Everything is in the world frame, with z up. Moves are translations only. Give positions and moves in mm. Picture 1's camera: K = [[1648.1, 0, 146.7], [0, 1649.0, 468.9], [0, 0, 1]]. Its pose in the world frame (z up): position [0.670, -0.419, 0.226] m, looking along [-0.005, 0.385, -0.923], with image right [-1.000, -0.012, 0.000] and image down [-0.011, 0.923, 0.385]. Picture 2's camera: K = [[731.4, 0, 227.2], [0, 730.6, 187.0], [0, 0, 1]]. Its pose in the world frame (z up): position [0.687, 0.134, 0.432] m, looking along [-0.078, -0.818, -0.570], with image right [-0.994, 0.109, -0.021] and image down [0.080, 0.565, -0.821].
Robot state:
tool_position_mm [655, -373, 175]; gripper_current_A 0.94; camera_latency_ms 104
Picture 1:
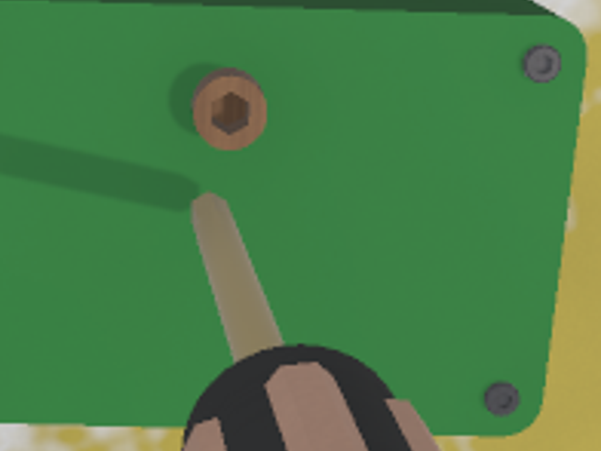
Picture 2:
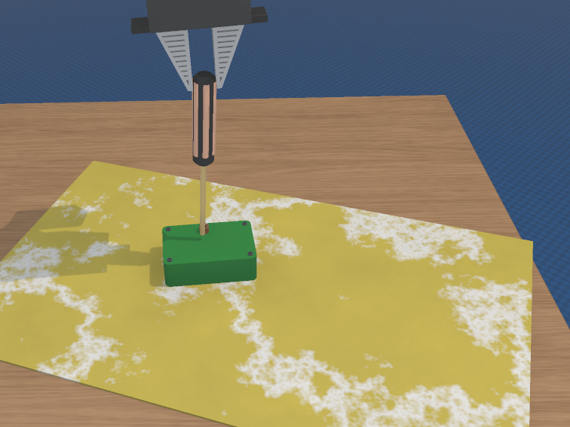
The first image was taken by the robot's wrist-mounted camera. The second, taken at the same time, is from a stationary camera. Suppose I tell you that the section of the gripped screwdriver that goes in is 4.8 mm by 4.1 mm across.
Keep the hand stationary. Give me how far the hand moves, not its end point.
[0, 0, 0]

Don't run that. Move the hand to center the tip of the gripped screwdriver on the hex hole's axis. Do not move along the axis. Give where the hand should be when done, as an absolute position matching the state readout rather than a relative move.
[653, -385, 175]
